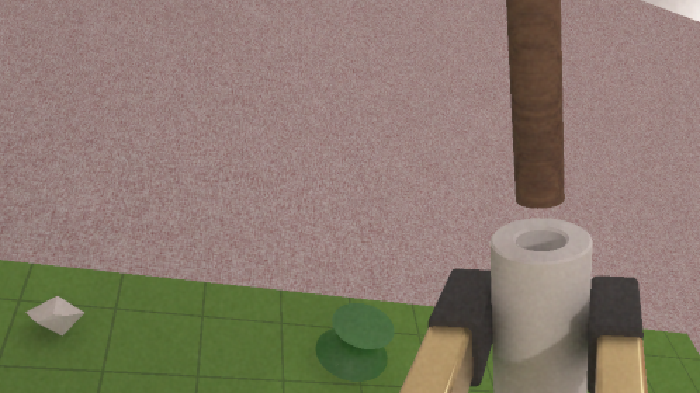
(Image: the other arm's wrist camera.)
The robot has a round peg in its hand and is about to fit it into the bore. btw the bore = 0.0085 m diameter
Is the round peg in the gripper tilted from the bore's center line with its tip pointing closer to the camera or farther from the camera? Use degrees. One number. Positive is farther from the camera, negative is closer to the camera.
-1
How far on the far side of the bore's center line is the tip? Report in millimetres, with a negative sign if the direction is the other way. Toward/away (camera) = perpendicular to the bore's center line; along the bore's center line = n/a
+3
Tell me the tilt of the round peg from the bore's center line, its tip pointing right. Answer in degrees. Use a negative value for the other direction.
+2
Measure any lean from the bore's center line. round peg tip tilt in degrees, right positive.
2
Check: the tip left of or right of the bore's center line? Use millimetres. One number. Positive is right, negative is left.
0
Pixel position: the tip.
(540, 199)
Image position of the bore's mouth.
(541, 238)
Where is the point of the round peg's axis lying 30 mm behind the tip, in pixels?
(534, 16)
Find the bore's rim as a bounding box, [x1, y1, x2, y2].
[516, 227, 566, 250]
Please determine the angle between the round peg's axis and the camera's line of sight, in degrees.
68 deg
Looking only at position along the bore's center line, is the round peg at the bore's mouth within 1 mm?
no
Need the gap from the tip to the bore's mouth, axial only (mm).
6 mm
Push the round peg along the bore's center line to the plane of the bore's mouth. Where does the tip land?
(540, 231)
